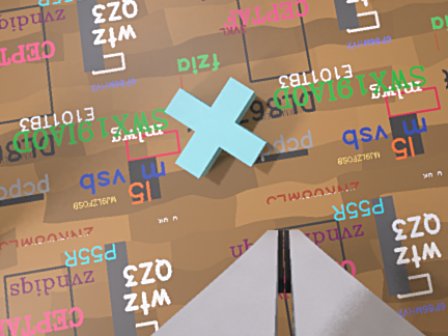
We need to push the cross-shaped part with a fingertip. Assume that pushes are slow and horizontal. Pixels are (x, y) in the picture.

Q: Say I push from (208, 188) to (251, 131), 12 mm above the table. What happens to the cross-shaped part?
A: It slides, and turns counterclockwise by about 30° (seen from above).
